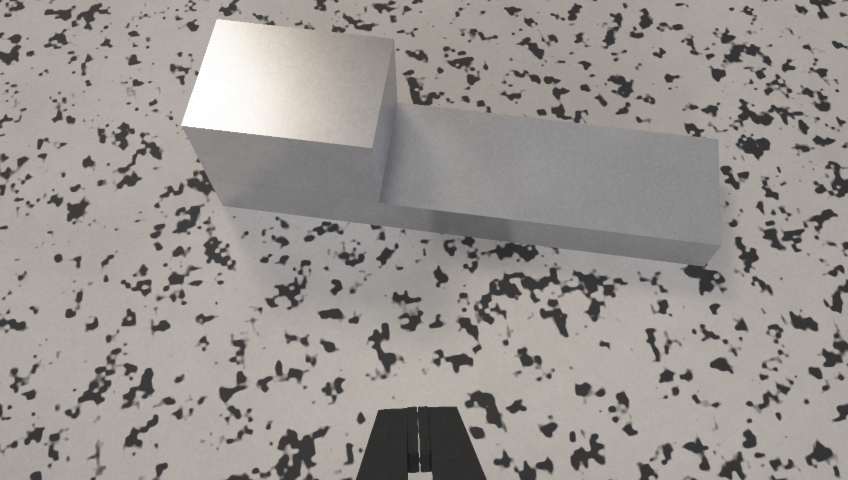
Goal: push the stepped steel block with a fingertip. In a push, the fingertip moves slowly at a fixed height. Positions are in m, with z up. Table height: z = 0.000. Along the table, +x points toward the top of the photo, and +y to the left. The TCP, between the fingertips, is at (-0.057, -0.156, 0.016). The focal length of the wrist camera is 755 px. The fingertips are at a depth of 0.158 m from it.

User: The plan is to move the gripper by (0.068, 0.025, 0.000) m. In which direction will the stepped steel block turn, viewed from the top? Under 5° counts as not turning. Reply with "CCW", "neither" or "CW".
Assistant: CW
